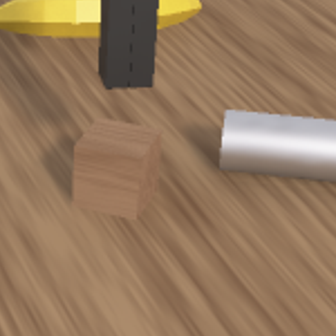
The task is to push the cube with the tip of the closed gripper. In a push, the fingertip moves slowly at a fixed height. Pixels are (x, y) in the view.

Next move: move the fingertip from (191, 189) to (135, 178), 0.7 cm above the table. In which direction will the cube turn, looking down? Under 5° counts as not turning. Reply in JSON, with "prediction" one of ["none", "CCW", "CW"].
{"prediction": "CCW"}
